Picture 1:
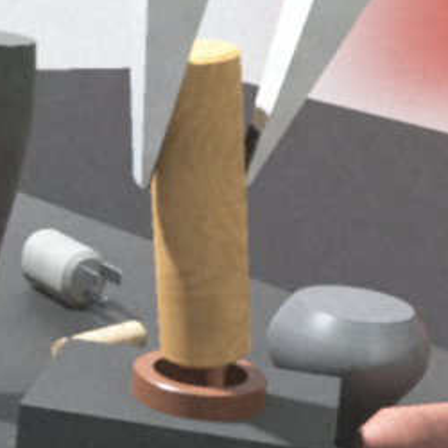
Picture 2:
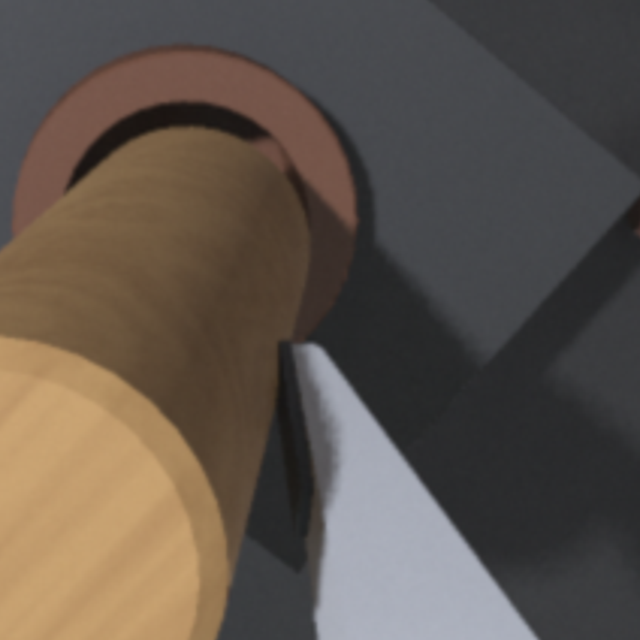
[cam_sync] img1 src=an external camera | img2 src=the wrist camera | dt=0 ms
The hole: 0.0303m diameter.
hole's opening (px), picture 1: [200, 370]
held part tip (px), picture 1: [205, 352]
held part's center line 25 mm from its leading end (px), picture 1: [202, 276]
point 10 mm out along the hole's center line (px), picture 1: [204, 340]
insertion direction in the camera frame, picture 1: [-0.11, 0.96, 0.25]
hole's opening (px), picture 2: [184, 225]
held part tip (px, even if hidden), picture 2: [190, 245]
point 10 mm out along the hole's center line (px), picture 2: [188, 243]
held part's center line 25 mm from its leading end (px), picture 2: [159, 294]
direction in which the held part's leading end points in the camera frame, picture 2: [0.18, -0.26, 0.95]
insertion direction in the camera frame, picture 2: [0.01, -0.27, 0.96]
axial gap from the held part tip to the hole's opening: 6 mm
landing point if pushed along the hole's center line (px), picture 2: [187, 233]
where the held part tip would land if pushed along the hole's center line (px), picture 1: [203, 371]

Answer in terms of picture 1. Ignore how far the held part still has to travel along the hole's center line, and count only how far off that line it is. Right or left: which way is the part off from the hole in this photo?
It's off to the right.

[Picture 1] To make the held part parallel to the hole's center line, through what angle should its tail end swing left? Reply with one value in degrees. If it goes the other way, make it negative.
-9

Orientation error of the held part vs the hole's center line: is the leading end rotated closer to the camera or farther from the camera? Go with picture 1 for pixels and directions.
farther

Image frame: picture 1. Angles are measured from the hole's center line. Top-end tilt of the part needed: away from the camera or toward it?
The top end needs tilting 5° away from the camera.

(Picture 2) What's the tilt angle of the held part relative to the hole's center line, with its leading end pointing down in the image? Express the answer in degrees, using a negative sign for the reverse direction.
1
